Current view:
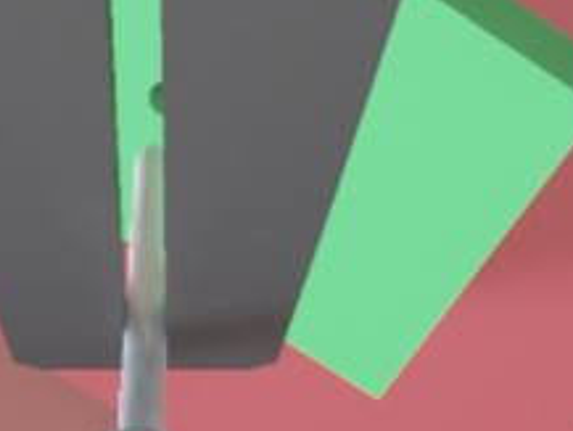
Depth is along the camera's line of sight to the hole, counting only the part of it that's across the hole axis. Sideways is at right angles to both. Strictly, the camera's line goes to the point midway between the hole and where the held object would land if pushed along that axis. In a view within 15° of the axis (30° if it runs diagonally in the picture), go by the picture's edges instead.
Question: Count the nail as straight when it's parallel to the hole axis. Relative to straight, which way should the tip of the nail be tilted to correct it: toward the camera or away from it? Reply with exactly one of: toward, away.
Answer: away

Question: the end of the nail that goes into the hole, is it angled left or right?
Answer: left

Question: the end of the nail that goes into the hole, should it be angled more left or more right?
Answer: right
